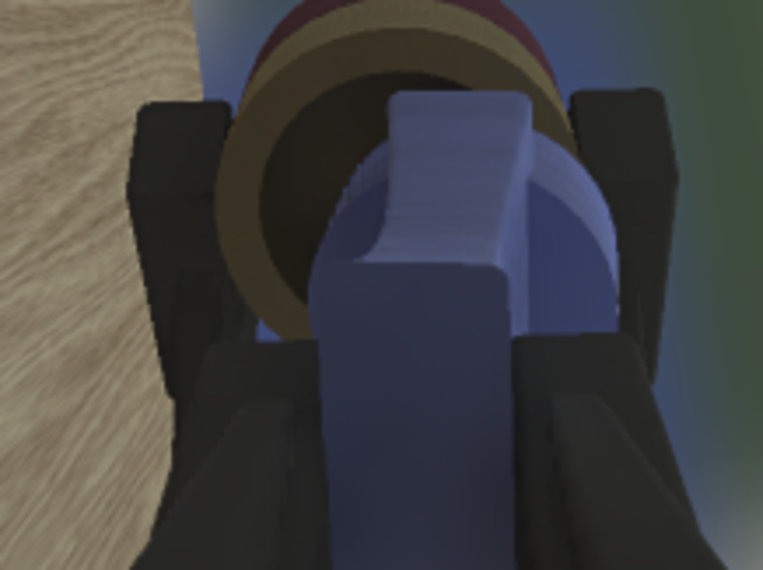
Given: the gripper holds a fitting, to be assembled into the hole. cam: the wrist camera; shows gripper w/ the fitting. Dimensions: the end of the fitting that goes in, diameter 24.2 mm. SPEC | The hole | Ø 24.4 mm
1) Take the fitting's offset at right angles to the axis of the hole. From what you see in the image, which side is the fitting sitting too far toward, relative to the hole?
The right

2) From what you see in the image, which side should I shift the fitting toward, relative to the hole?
The left

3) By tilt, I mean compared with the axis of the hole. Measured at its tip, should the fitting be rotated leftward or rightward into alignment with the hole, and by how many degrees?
Leftward, 6°

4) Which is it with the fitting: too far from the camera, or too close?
Too far from the camera, 3 mm.

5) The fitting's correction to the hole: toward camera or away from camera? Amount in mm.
Toward camera, 3 mm.
